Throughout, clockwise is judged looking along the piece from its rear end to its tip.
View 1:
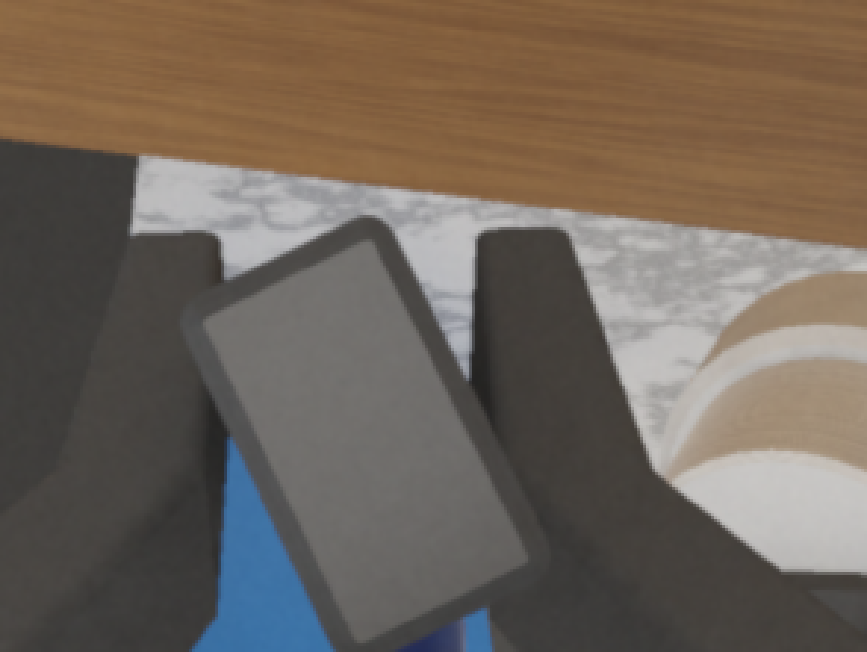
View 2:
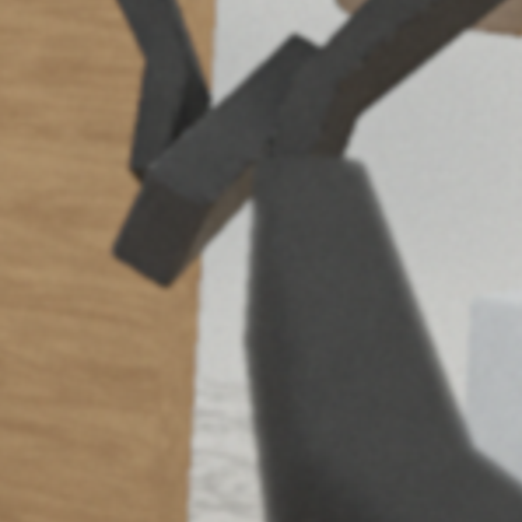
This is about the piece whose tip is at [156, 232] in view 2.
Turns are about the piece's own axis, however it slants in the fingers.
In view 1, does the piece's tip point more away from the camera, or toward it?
Away
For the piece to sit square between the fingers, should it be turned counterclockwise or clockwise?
Clockwise
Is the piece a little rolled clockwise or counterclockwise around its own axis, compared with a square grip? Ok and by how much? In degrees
25° counterclockwise
